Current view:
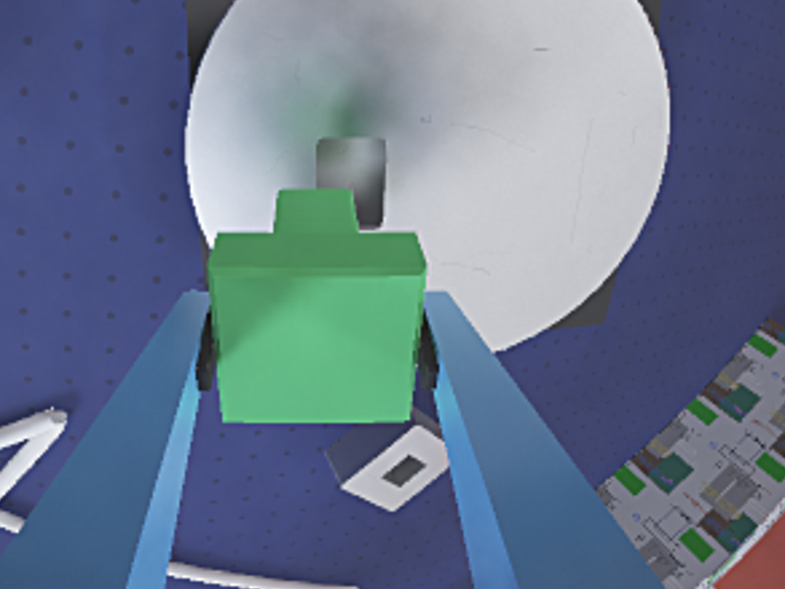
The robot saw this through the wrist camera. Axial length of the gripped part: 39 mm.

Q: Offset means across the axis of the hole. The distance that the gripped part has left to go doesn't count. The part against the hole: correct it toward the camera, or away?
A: toward the camera
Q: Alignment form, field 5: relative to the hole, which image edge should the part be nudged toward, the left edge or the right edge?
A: Right edge
